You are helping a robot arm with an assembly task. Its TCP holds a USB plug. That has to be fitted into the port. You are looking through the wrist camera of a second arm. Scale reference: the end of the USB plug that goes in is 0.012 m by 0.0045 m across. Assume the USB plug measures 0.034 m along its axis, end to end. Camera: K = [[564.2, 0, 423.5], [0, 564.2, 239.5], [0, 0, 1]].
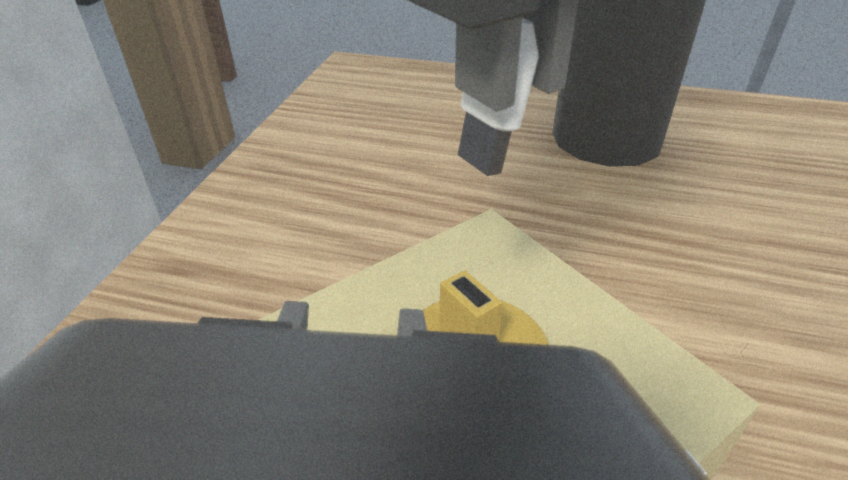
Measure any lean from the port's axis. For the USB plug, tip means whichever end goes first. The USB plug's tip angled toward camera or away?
toward

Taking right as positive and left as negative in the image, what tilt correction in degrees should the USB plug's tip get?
8°

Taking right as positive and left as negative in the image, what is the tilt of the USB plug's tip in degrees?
-8°
